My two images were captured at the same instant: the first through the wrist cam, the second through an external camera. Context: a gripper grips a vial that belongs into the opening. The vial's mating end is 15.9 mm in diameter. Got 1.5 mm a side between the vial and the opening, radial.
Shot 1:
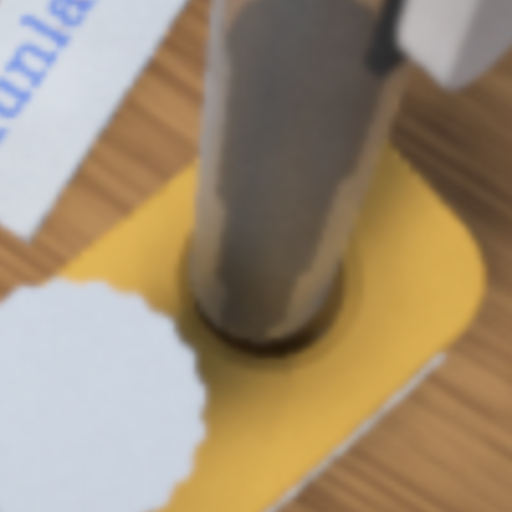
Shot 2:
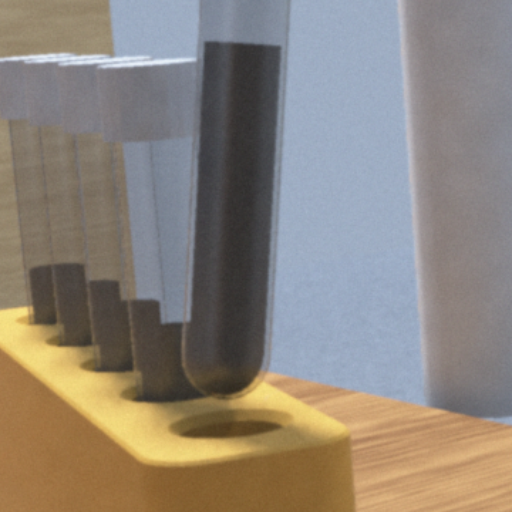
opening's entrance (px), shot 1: (271, 278)
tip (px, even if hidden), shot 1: (256, 289)
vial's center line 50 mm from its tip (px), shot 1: (294, 121)
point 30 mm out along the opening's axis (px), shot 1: (322, 221)
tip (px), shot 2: (224, 398)
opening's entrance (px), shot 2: (231, 423)
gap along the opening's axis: 3.9 mm
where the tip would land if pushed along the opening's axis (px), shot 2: (225, 419)
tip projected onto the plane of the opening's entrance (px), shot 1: (250, 295)

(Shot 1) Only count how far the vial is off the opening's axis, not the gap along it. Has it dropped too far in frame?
Yes

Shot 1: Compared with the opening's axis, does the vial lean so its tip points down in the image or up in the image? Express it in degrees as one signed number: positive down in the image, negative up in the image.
6

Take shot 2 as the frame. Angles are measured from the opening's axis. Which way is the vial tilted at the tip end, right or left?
Left

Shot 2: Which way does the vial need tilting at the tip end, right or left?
Right

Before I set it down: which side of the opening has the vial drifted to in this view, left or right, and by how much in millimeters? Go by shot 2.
Left, 0.8 millimeters

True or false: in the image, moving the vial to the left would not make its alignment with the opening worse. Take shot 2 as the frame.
False
